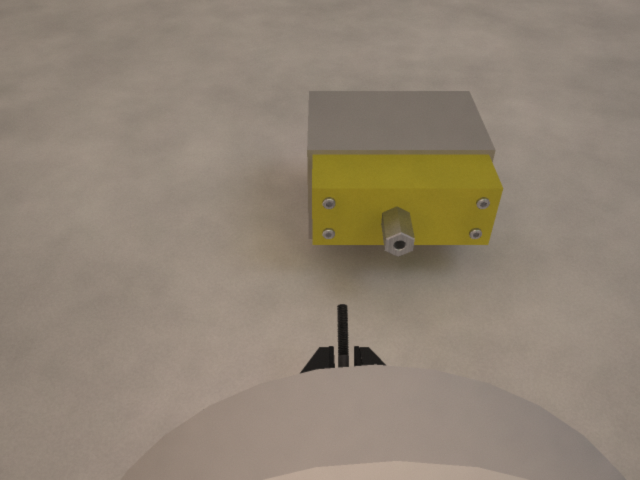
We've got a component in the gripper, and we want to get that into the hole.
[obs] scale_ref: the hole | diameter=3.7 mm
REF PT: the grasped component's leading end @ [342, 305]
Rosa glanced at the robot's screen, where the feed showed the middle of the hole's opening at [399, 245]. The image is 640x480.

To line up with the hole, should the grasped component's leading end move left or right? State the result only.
Right
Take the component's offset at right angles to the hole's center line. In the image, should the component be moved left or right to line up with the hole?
Right
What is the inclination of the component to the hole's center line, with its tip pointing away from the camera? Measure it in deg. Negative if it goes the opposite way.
-19
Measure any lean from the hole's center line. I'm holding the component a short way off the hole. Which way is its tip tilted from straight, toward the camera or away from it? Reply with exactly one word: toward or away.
toward
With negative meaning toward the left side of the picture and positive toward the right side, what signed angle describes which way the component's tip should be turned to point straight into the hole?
-2°
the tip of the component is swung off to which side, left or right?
right
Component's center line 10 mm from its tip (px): [343, 339]
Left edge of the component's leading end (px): [337, 306]
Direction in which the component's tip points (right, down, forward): [0.00, -0.87, 0.50]
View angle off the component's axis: 67°
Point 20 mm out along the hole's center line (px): [407, 292]
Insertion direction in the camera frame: [0.00, -0.66, 0.75]
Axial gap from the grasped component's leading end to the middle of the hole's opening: 24.2 mm
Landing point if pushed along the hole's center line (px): [340, 248]
